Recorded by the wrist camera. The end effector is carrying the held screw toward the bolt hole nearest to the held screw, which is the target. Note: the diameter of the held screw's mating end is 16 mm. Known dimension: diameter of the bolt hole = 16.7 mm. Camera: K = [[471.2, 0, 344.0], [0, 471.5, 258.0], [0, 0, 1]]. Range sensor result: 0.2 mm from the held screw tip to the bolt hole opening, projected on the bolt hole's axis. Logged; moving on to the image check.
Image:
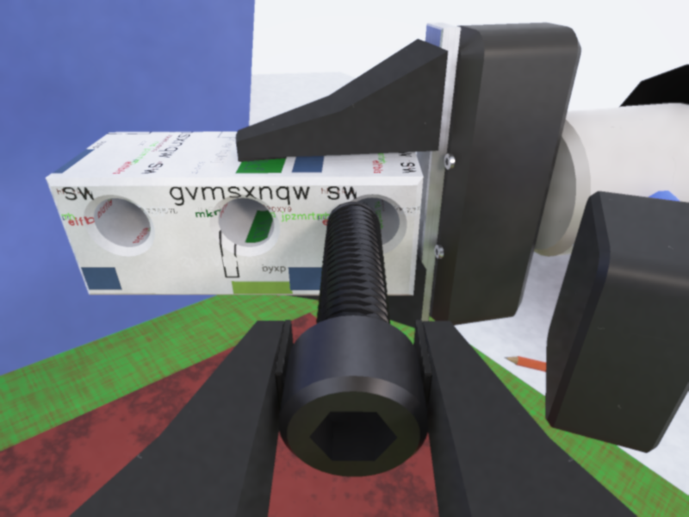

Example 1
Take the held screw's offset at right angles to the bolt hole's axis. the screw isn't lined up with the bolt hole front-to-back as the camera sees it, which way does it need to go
back, away from the camera
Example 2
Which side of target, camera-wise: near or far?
Near.
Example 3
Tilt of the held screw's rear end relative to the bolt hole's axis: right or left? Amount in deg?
0°
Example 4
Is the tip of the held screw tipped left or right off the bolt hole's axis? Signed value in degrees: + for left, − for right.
0
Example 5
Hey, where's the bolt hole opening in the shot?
(371, 226)
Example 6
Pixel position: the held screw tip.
(353, 224)
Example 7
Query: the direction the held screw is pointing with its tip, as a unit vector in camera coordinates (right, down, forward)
[0.02, -0.53, 0.85]
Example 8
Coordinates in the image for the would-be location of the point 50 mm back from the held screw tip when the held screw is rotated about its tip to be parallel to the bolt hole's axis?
(353, 341)
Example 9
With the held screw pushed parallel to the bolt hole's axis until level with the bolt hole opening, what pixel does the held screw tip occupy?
(353, 224)
